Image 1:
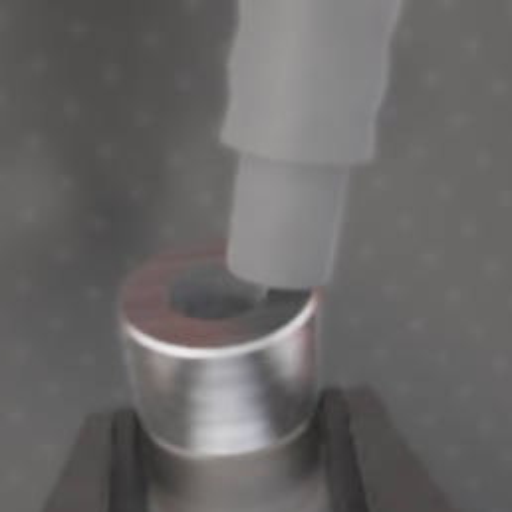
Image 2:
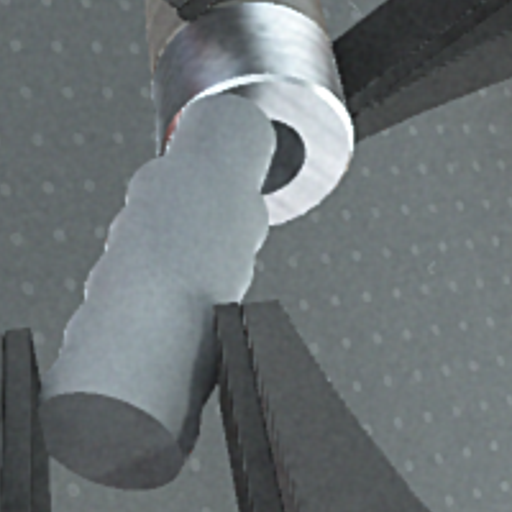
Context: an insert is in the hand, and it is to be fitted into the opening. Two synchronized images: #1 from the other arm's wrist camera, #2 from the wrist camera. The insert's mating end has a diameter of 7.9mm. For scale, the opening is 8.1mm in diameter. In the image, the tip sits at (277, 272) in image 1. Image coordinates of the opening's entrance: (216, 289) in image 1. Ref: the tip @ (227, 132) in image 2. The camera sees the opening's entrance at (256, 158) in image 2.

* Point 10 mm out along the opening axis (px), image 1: (203, 171)
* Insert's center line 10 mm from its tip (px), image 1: (298, 135)
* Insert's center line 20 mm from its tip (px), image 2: (156, 315)
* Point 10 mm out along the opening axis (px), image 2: (270, 242)
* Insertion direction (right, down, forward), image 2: [-0.01, -0.77, 0.64]
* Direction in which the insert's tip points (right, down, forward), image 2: [0.32, -0.77, 0.56]
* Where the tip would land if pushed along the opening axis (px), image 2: (225, 119)
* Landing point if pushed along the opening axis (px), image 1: (278, 291)

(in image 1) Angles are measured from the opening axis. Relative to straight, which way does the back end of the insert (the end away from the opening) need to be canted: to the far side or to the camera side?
Camera side

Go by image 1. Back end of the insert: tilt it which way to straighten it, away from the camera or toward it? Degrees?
Toward the camera, 16°

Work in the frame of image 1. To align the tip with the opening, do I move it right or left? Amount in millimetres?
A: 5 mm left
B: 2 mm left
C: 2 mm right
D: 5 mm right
A

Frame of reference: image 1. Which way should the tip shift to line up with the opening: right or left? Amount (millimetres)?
5 mm left

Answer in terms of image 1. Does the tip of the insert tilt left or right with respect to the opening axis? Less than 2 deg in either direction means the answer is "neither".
Left

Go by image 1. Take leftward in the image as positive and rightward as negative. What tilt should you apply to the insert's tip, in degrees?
-12°

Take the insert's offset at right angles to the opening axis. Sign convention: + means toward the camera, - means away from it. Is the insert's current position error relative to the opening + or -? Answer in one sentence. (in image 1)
The error is +.

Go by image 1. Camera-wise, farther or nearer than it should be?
Nearer
